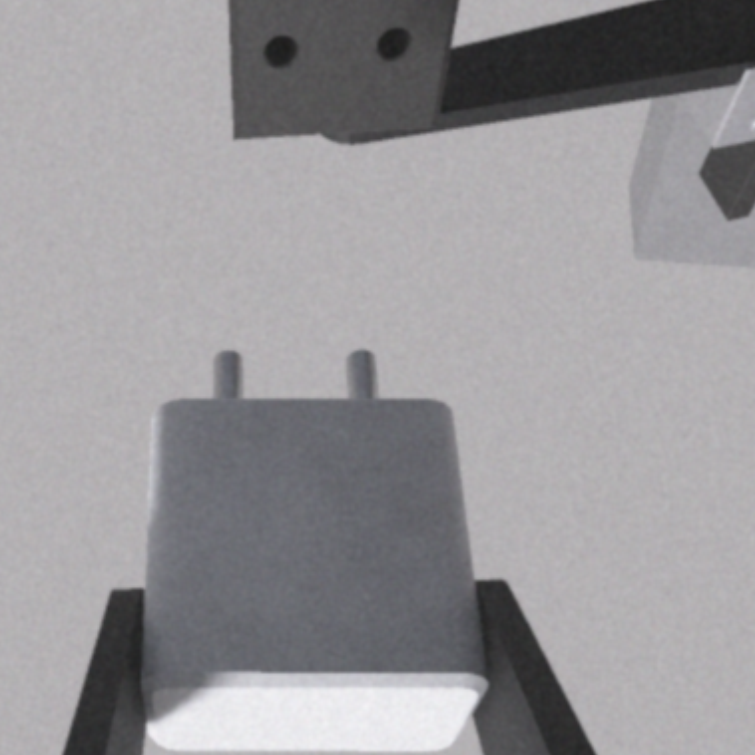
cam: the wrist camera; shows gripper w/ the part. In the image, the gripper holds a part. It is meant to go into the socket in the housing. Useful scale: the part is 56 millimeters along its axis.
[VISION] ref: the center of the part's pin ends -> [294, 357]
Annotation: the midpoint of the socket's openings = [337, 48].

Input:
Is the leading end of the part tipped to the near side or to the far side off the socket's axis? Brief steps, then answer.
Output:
Leading end at [294, 357]
50 mm back along its center line: [307, 673]
If it were straight, that would be at [318, 678]
The difference has a component of 5.6 px to the near side
At about 3.19 px/mm, that's 5.6 / 3.19 = 1.8 mm
Its rear end leans asin(1.8 / 50) = 2° that way, so its leading end points to the far side
Answer: far side
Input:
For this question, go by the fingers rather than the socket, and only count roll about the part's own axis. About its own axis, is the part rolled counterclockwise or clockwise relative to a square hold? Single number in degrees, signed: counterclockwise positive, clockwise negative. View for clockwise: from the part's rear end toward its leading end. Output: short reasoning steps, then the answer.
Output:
Across its leading end, its midline runs from [213, 358] to [374, 357]
Square in the fingers, that would run from [213, 361] to [375, 354]
So it's rolled about 3° clockwise
Answer: -3
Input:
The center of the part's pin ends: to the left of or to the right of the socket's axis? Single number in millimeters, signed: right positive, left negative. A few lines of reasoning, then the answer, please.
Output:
Leading end at [294, 357], socket at [337, 48]
Gap along the axis ≈ 64.3 mm
Pushed straight in, it lands at [272, 61]
Its miss has a component of 66.8 px left
Scale that way ≈ 5.99 px/mm
Offset = 66.8 / 5.99 = 11.2 mm
Answer: -11.2
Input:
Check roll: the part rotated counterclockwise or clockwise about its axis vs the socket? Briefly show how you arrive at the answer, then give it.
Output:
Across its leading end, its midline runs from [213, 358] to [374, 357]
Matched to the socket, that would run from [213, 360] to [375, 355]
So it's rolled about 2° clockwise
Answer: clockwise
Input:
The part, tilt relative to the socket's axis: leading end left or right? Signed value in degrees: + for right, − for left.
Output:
1
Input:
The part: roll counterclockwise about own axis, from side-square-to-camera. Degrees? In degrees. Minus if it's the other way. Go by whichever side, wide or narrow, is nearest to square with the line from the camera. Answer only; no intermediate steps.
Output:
-5
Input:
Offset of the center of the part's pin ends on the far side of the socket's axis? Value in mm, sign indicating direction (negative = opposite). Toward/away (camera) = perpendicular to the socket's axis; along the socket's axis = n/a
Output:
0.1
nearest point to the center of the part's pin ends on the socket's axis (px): [372, 346]
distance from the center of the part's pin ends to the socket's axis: 11.2 mm
